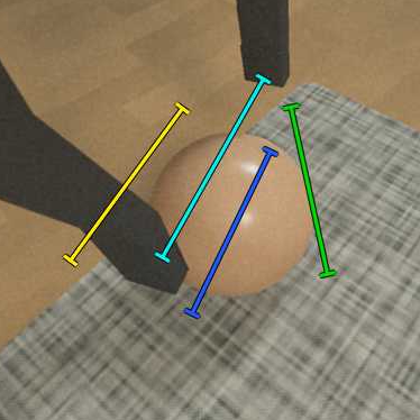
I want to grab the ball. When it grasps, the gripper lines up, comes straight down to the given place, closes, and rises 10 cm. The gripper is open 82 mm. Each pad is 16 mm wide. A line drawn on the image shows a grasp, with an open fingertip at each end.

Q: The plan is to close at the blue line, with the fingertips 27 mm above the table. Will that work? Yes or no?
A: Yes
